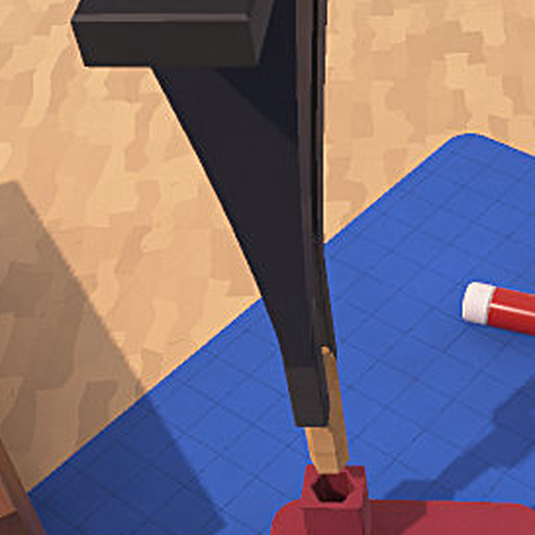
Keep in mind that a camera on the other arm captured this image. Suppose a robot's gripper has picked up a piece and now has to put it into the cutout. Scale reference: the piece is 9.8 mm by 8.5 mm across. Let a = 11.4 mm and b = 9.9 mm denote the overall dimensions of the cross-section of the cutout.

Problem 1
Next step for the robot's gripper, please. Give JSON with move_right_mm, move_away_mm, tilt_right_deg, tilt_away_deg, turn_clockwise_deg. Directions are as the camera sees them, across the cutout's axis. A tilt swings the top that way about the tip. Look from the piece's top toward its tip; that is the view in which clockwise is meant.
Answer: {"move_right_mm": -0.3, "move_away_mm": 0.1, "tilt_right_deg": 0, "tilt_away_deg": 0, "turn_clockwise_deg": 0}
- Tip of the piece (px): (330, 460)
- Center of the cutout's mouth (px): (333, 486)
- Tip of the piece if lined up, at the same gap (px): (329, 460)
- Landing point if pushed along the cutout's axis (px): (334, 486)
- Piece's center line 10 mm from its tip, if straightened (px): (326, 434)
